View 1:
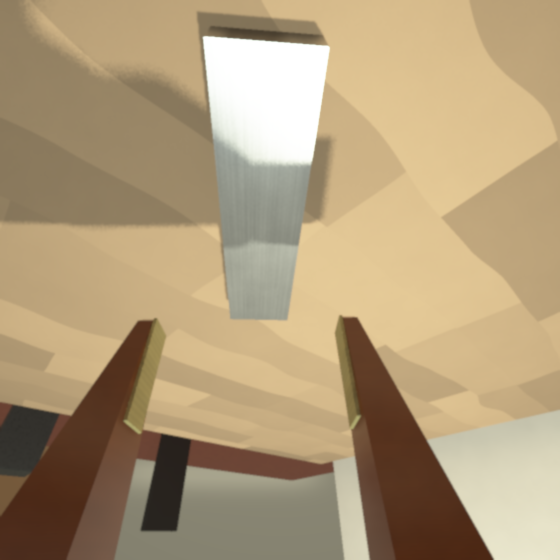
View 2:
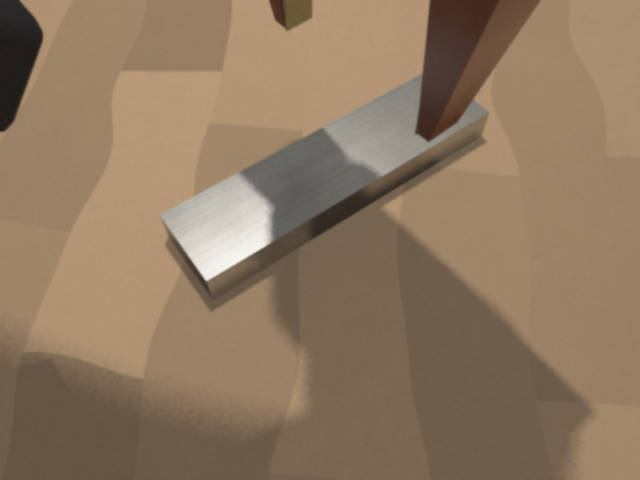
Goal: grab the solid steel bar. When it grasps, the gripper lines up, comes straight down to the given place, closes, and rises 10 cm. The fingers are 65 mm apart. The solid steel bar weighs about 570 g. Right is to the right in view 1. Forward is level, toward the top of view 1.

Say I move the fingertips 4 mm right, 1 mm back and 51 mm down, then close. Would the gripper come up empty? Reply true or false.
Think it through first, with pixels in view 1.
Open fingertips: (195, 238) and (329, 237)
Their height above the table: 8 mm
Way in: clear.
The fingers overlap it by 7 mm from their tips.
Width at the pads: 35 mm
Once gripped, the pads press on it head-on.
Weight: about 570 g
Center of mass: (261, 222), 9 mm horizontally from the middle of where it's gripped
The pads can hold that.
Answer: false

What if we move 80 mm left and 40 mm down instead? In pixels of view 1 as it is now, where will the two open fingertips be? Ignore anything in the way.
(6, 254) and (150, 252)

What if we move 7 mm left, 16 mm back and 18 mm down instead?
(166, 312) and (310, 309)

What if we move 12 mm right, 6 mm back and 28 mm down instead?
(208, 281) and (352, 279)

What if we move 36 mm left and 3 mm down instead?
(68, 321) and (241, 319)
